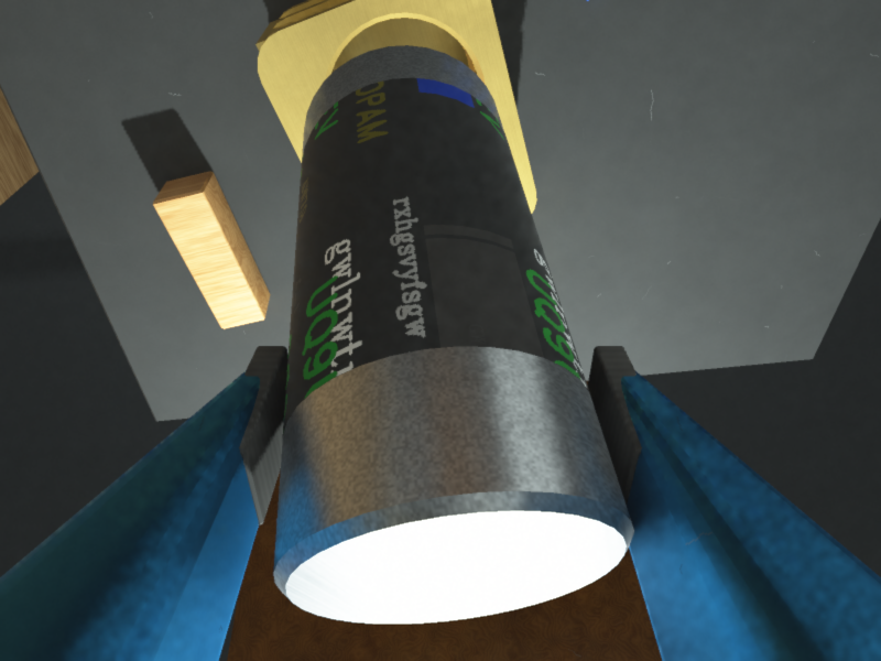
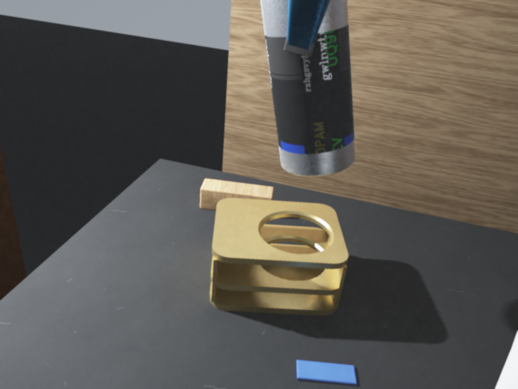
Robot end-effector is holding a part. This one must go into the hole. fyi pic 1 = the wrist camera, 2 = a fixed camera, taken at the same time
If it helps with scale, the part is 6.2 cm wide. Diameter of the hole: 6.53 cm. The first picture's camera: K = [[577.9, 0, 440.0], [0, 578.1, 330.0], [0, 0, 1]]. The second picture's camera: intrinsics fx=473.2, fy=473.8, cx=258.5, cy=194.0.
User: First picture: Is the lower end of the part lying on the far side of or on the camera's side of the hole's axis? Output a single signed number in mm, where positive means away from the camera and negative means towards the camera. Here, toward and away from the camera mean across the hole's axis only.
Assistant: -9.5
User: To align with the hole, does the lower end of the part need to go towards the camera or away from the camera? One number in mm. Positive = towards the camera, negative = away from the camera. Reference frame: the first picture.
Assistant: -9.5
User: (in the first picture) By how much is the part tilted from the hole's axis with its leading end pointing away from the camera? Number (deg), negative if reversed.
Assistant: -13.2
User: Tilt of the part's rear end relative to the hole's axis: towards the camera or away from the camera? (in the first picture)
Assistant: Away
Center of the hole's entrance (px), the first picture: (405, 104)
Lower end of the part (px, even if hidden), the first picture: (403, 140)
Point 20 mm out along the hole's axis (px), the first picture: (409, 119)
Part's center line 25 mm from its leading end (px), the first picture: (409, 189)
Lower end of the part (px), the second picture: (317, 162)
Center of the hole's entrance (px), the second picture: (296, 231)
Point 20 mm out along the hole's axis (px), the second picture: (298, 212)
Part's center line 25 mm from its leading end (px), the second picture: (315, 134)
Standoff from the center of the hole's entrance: 69.7 mm
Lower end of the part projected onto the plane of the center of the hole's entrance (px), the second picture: (306, 230)
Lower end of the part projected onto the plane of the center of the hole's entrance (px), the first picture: (393, 83)
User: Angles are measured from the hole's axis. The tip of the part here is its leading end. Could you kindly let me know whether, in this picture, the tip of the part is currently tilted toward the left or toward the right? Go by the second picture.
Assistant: The tip is tilted toward the right.
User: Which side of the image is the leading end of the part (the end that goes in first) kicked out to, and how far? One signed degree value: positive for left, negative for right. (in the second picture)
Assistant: -13.2°
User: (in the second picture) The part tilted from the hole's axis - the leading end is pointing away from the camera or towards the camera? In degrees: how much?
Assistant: 1.5° towards
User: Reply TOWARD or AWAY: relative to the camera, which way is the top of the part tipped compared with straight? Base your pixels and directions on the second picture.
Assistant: AWAY
